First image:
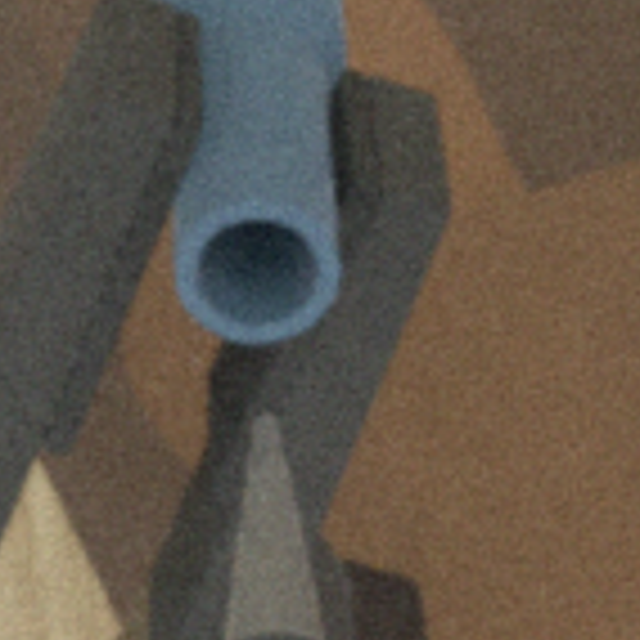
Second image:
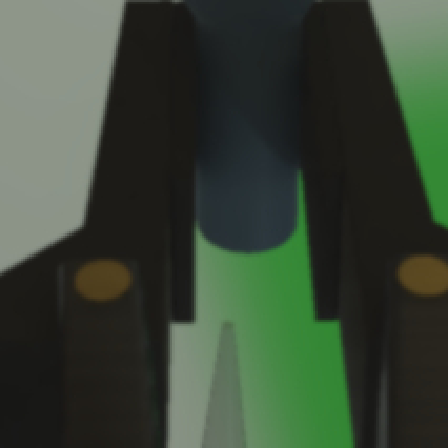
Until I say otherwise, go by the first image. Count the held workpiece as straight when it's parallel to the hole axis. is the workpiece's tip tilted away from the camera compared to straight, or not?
no

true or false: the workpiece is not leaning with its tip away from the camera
true

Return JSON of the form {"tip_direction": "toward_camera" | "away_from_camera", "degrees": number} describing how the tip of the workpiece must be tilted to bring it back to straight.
{"tip_direction": "away_from_camera", "degrees": 4}

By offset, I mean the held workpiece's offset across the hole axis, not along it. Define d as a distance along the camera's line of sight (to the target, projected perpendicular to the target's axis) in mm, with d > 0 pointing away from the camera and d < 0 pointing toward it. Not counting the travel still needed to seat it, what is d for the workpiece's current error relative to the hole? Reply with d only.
5

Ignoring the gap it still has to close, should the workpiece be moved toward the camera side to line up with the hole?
Yes
